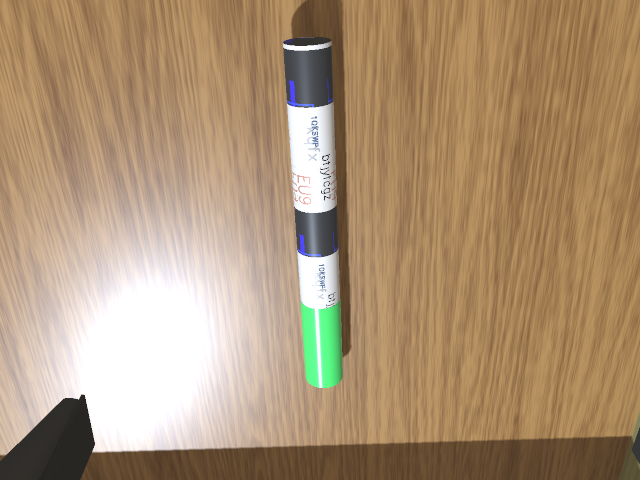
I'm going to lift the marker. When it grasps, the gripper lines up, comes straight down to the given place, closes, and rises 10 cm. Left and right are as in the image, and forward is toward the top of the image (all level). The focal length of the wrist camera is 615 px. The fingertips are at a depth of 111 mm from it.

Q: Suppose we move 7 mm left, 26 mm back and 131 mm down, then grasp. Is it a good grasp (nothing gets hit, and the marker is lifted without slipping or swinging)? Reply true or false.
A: true

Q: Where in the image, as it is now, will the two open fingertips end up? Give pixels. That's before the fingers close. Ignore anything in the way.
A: (193, 224) and (448, 227)
